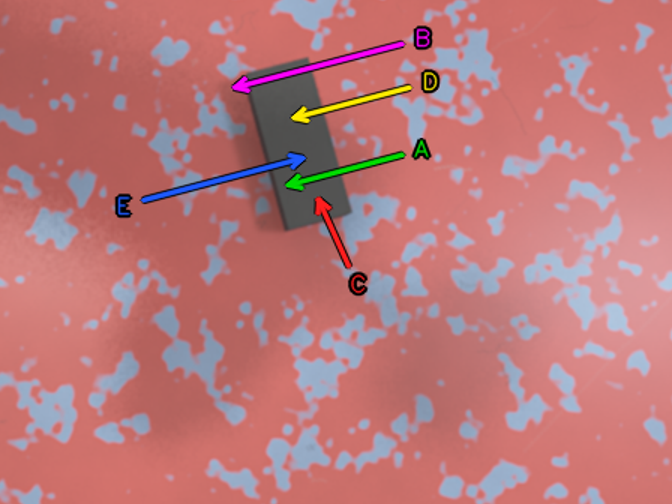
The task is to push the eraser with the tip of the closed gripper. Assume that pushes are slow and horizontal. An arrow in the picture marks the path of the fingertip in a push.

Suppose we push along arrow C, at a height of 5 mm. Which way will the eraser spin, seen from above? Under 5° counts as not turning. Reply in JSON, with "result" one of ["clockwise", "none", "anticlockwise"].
{"result": "none"}
